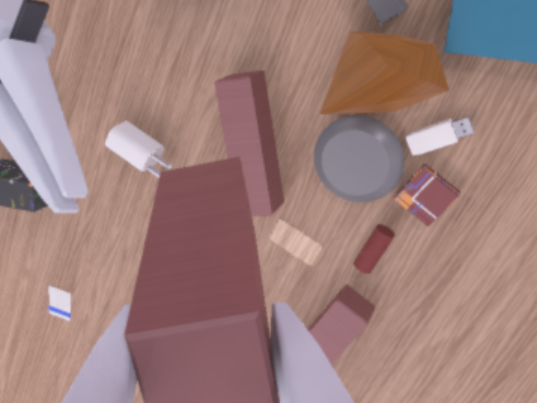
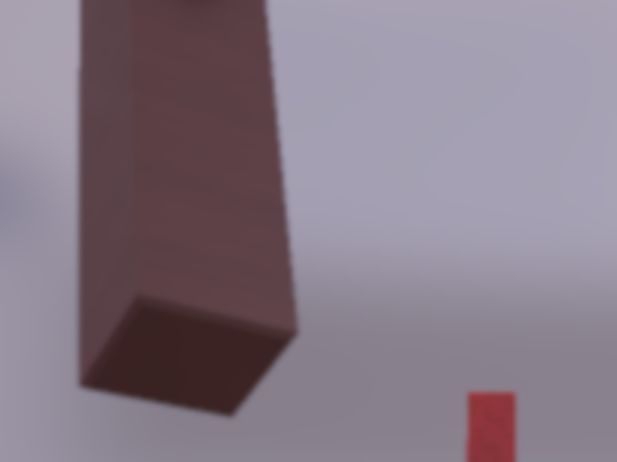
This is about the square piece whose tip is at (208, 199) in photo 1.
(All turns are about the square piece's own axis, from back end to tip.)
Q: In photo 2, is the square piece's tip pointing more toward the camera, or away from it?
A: Toward

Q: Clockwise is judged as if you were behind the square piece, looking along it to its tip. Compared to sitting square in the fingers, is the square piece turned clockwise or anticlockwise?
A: Anticlockwise

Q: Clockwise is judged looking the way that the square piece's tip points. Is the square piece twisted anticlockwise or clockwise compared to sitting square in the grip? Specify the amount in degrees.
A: Anticlockwise, 11°

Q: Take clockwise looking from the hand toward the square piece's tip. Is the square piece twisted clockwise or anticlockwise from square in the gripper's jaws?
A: Anticlockwise
